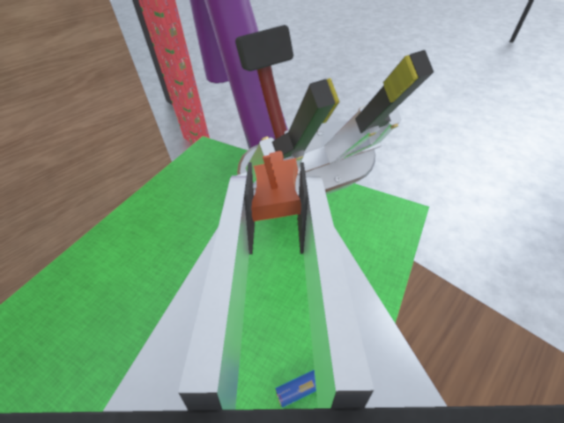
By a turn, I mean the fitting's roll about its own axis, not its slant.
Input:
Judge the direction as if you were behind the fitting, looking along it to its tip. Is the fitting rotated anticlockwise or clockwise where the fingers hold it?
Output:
Anticlockwise
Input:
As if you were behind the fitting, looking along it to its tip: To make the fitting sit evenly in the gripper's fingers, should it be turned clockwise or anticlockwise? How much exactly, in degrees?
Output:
Clockwise, 12.0°
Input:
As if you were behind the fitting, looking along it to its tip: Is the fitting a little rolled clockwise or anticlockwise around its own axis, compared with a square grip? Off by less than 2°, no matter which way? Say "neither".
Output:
Anticlockwise
